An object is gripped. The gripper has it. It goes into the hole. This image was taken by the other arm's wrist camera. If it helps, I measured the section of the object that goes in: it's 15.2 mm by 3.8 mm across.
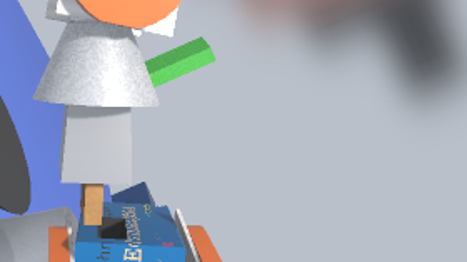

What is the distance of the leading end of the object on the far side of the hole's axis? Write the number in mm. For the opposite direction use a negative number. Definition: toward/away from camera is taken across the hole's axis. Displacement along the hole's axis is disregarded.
-1.5
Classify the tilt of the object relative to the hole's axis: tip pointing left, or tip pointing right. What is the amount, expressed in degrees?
0.0 degrees
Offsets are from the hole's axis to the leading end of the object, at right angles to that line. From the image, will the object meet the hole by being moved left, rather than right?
No
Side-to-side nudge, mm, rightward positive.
5.1 mm
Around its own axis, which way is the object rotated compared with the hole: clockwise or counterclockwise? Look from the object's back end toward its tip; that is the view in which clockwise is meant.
Counterclockwise
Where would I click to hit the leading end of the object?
[90, 216]
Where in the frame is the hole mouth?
[112, 227]
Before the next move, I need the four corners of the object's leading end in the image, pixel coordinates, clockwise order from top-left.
[80, 208], [95, 208], [100, 225], [84, 224]
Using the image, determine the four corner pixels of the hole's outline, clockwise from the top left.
[101, 217], [122, 218], [124, 238], [100, 237]
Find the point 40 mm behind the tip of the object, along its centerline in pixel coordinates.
[98, 35]
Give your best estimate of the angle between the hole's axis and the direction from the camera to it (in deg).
74.3 degrees
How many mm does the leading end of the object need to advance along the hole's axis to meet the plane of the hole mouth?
2.7 mm
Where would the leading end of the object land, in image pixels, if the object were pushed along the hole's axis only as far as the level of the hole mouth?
[89, 227]
